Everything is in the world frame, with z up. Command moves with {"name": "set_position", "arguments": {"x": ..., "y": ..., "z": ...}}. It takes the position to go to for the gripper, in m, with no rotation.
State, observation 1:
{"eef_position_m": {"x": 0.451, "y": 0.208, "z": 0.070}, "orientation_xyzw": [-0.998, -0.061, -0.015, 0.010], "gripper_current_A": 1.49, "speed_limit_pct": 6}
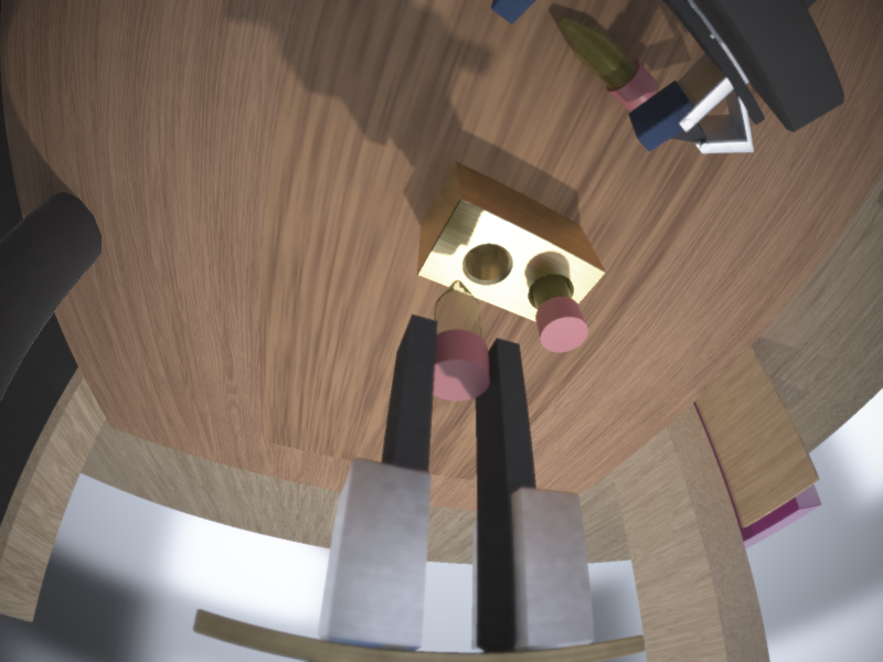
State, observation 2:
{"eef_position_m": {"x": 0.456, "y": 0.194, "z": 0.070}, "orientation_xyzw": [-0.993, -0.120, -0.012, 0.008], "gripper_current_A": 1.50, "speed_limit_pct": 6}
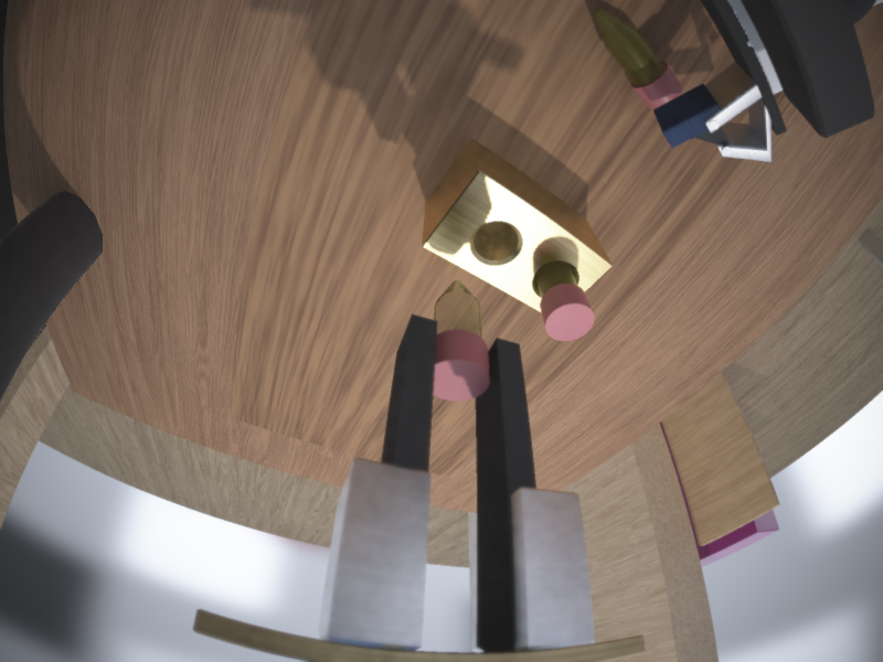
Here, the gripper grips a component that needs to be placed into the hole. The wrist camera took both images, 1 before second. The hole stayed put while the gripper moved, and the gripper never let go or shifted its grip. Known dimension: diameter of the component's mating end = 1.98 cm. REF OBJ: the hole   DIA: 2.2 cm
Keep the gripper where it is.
{"name": "set_position", "arguments": {"x": 0.456, "y": 0.194, "z": 0.070}}
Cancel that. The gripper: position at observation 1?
{"x": 0.451, "y": 0.208, "z": 0.070}
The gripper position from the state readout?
{"x": 0.456, "y": 0.194, "z": 0.070}
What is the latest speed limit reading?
6%
